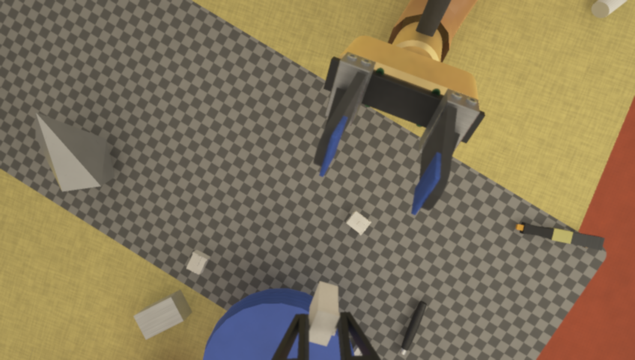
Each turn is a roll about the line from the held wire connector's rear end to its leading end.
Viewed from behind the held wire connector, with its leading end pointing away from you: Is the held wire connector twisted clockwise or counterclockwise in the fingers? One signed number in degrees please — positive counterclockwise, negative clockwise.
-20

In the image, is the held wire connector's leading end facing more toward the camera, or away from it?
Away
